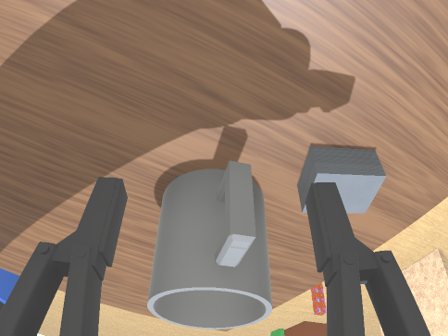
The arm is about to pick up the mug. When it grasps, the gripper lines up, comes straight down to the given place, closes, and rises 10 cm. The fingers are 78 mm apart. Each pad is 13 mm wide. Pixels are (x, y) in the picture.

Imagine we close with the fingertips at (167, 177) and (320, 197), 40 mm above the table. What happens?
It's held firmly, and lifts cleanly.
